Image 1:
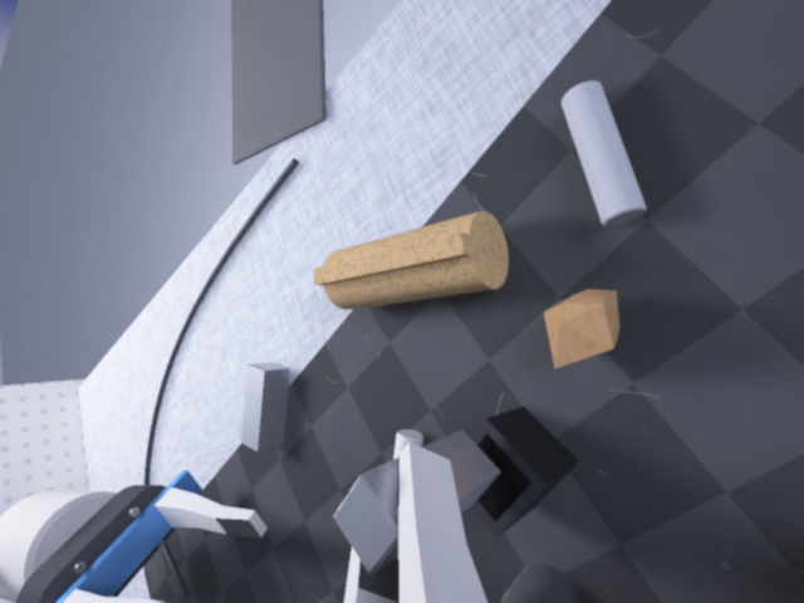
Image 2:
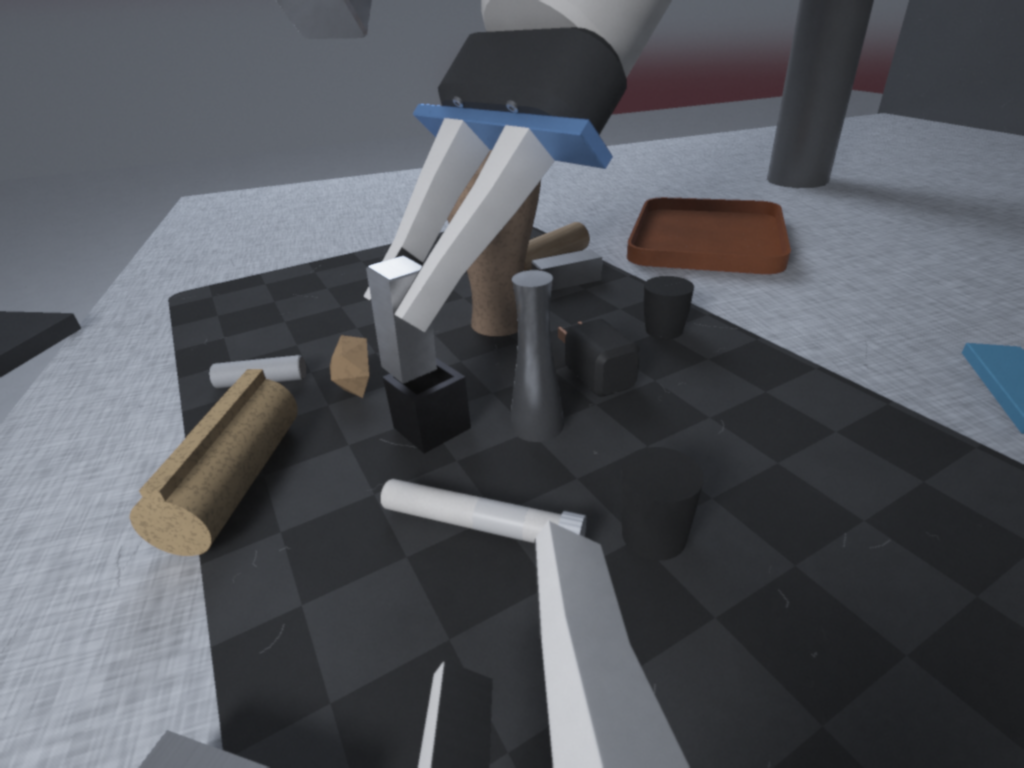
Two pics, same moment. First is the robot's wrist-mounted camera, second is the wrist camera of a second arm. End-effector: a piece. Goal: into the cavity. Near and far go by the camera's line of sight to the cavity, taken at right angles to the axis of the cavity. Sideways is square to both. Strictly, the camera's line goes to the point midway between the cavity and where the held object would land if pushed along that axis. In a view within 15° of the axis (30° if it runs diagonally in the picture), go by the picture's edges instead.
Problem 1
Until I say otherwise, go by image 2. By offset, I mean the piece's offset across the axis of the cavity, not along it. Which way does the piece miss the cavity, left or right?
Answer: left

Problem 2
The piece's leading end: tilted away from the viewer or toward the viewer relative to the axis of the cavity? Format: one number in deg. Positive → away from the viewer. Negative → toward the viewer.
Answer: 1.9

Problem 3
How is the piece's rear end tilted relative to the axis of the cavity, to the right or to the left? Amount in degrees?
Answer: 2.8° right

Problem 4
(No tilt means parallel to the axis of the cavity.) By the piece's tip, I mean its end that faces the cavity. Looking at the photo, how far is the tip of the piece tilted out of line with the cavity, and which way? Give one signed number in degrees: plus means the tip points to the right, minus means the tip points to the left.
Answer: -2.8°

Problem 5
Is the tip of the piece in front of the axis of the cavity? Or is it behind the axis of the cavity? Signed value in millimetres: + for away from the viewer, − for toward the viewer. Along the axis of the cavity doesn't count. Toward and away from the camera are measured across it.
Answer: -2.7

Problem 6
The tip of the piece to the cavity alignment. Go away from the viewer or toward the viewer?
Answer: away
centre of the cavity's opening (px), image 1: (491, 477)
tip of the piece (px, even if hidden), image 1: (468, 466)
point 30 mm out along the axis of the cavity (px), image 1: (438, 505)
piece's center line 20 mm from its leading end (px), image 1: (431, 487)
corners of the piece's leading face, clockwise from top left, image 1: (464, 432), (498, 470), (472, 501), (440, 463)
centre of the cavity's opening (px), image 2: (423, 376)
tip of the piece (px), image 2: (409, 369)
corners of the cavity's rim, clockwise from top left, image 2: (392, 376), (429, 360), (454, 376), (416, 394)
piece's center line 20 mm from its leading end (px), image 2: (404, 329)
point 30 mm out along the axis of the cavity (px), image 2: (413, 317)
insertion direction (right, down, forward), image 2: [0.05, 0.83, 0.55]
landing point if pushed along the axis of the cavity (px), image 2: (411, 382)
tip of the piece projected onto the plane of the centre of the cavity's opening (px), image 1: (478, 461)

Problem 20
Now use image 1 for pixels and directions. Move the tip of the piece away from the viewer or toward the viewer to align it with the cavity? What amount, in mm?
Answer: 1.7 mm toward

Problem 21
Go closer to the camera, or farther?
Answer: Closer.

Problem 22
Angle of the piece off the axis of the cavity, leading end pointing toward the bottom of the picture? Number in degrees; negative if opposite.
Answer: -2.5
